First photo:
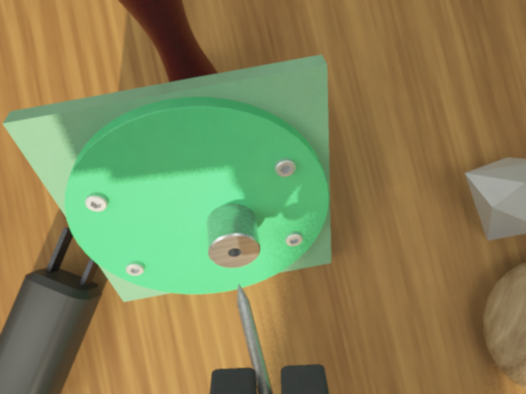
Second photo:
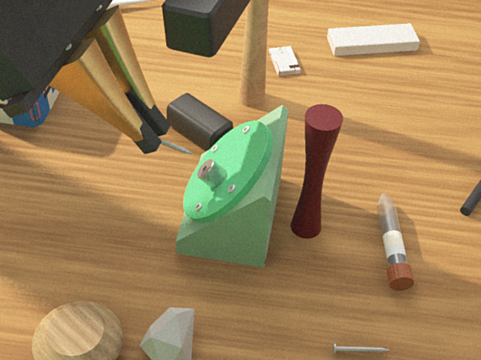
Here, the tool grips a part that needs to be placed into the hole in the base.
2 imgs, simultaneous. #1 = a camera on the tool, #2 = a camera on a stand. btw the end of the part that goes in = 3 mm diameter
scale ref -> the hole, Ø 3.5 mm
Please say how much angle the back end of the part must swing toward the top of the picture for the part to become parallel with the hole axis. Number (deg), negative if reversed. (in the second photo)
+16.1

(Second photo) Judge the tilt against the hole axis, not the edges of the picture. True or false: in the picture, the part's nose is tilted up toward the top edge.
True

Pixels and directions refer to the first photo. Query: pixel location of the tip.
(238, 284)

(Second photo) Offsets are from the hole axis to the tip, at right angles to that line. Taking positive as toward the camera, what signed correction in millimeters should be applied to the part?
-3 mm

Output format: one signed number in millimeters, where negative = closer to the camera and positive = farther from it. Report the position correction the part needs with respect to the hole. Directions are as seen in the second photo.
3

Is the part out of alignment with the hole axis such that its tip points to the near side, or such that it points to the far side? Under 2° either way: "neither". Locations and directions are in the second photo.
near side

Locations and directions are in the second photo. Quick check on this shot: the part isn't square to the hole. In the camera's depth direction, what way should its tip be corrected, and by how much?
Away from the camera, 7.6°

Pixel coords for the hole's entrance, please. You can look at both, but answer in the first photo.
(234, 252)

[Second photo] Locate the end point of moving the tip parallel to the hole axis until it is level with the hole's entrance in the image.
(208, 166)

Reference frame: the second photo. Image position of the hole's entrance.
(204, 168)

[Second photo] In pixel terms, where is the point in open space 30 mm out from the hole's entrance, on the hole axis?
(166, 137)

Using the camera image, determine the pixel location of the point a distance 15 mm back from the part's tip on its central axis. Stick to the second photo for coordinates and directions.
(168, 144)

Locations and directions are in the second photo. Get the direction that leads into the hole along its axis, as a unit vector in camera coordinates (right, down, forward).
[0.69, 0.56, 0.45]

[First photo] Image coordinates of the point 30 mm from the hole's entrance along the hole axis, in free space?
(246, 362)

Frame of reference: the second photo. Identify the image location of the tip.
(192, 154)

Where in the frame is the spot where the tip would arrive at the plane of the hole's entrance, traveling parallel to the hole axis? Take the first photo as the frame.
(234, 244)

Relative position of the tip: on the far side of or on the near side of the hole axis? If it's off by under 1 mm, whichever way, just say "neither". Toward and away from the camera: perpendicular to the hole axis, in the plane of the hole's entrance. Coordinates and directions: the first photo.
near side
